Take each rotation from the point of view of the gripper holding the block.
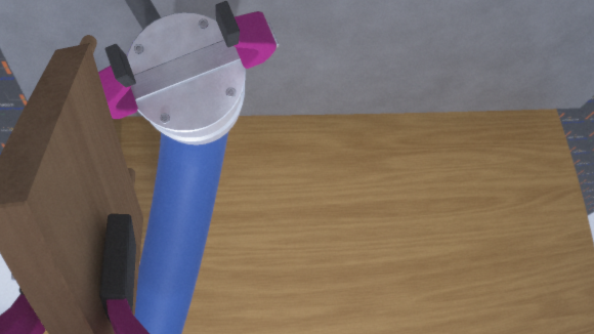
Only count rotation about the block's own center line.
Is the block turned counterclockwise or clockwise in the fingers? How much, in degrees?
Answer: Counterclockwise, 10°
